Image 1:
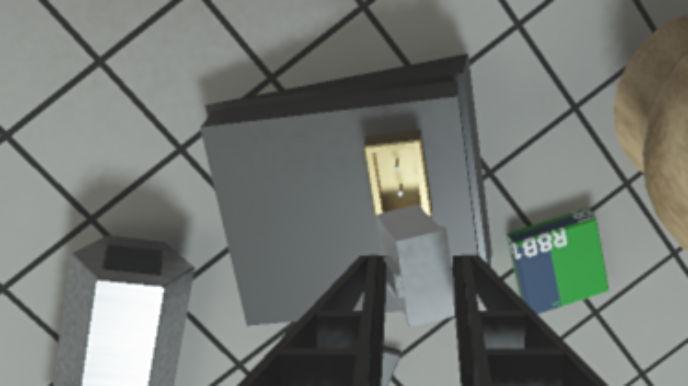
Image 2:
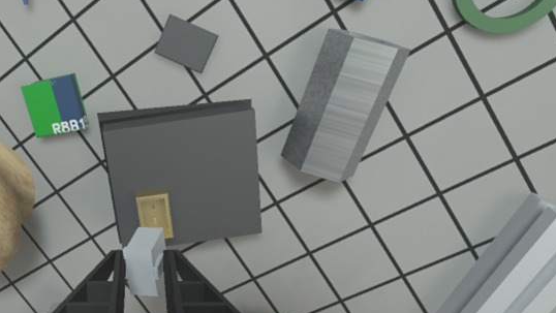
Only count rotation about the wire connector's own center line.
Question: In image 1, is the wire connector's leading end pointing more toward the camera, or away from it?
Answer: Away

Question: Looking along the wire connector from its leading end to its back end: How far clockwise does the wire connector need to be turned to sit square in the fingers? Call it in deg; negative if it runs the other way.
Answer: -8

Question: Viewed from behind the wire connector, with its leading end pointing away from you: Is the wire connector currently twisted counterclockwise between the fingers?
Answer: Yes
